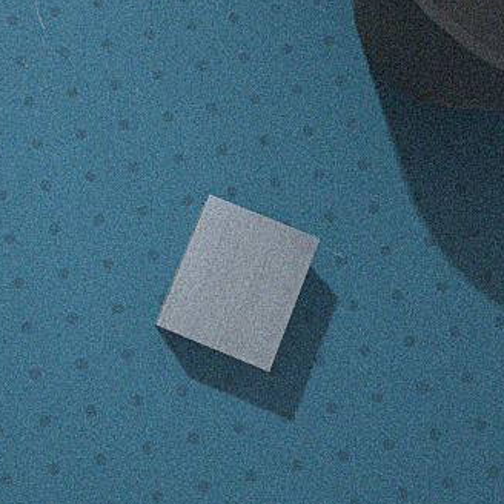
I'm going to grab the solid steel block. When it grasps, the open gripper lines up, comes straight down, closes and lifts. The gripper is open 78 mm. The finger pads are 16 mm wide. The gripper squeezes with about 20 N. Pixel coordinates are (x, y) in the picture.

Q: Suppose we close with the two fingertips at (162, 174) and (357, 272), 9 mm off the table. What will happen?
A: It's held firmly, and lifts cleanly.
